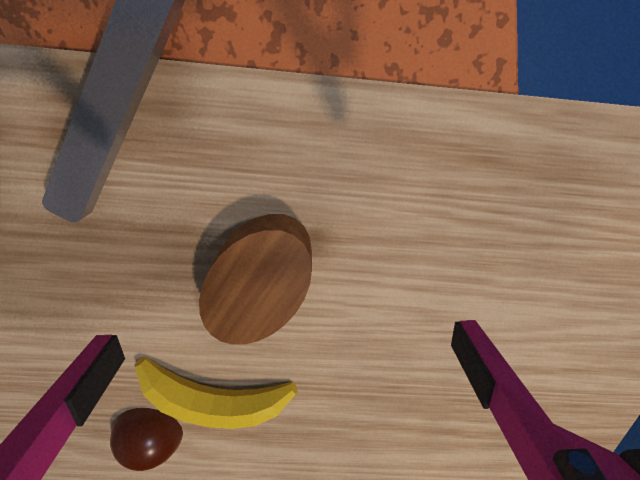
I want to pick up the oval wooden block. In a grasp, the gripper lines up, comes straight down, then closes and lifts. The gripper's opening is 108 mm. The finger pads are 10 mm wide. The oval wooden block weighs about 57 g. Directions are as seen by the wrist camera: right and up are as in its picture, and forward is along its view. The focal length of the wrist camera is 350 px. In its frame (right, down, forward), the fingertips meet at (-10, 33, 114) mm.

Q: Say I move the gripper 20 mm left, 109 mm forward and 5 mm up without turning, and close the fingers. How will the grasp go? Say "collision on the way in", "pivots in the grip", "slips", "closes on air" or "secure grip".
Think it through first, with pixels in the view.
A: Open fingertips: (187, 286) and (356, 279)
Their height above the table: 6 mm
Way in: clear.
The fingers overlap it by 18 mm from their tips.
Width at the pads: 63 mm
Once gripped, the pads press on it about 10° from head-on.
Weight: about 57 g
Center of mass: (257, 281), 6 mm horizontally from the middle of where it's gripped
The pads can hold that.
Answer: secure grip

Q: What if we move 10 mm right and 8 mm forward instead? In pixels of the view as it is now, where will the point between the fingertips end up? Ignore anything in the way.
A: (318, 333)

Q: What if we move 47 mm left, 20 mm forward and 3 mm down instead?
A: (170, 332)

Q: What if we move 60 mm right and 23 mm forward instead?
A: (447, 323)

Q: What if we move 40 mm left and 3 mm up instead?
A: (164, 329)
